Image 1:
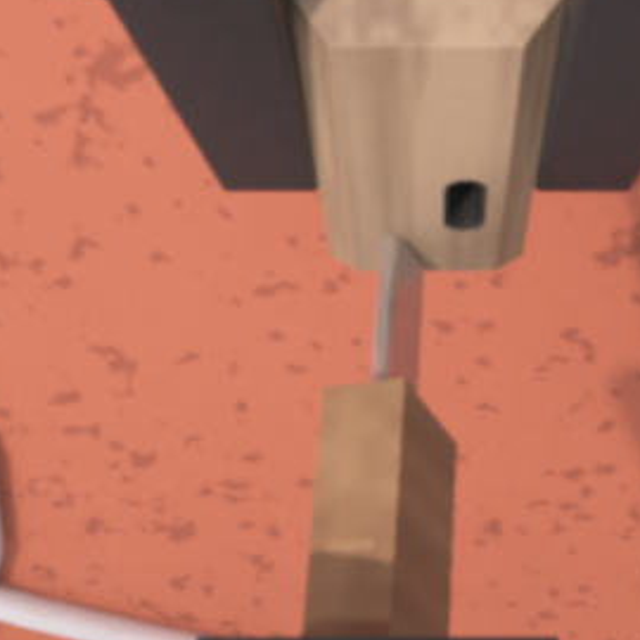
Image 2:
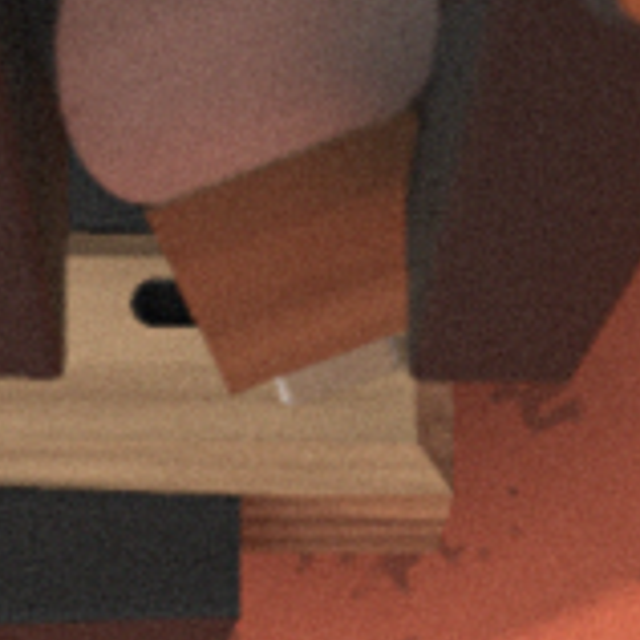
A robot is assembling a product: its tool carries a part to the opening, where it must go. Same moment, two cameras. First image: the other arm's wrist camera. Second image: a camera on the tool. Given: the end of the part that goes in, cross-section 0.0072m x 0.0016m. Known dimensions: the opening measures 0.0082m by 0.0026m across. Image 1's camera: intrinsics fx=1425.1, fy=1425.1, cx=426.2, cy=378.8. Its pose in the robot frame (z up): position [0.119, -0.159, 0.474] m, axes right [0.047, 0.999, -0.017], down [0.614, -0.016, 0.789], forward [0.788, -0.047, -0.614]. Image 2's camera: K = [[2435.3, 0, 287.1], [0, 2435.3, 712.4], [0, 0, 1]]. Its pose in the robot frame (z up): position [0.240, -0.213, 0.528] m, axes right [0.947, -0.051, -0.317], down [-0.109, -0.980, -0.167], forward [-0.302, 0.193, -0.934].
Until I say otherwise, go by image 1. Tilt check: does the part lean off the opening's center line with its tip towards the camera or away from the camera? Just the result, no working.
away
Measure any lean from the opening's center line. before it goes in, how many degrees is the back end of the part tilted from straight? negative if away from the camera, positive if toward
+7.3°
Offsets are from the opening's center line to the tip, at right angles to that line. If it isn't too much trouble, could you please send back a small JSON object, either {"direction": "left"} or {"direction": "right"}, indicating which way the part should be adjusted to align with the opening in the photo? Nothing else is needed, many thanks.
{"direction": "right"}
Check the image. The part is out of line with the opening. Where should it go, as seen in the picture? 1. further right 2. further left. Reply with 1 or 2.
1
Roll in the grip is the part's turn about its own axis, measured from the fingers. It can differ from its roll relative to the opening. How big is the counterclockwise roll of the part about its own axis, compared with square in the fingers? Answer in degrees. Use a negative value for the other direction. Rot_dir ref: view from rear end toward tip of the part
19.6
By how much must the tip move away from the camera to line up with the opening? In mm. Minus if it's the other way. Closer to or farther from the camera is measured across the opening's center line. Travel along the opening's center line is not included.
-7.8
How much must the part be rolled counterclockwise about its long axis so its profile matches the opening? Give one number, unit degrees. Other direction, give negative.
-19.4
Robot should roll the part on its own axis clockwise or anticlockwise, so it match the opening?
clockwise
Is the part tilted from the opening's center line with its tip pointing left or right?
right
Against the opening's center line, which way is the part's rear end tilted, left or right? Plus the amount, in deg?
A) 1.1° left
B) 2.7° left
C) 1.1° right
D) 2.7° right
B
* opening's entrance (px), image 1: (464, 206)
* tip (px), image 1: (402, 256)
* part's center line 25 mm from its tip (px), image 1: (383, 560)
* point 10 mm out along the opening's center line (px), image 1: (466, 334)
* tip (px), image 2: (339, 376)
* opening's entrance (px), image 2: (204, 303)
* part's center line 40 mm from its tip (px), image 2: (258, 108)
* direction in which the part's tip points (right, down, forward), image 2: [0.11, 0.15, 0.98]
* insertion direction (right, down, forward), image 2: [-0.02, 0.19, 0.98]
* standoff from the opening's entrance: 0.6 mm
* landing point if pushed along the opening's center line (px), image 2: (338, 379)
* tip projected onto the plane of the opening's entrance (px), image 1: (402, 248)
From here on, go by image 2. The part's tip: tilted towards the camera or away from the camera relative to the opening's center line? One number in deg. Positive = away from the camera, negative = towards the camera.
3.0
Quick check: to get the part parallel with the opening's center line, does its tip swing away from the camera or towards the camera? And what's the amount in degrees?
towards, 3.0°
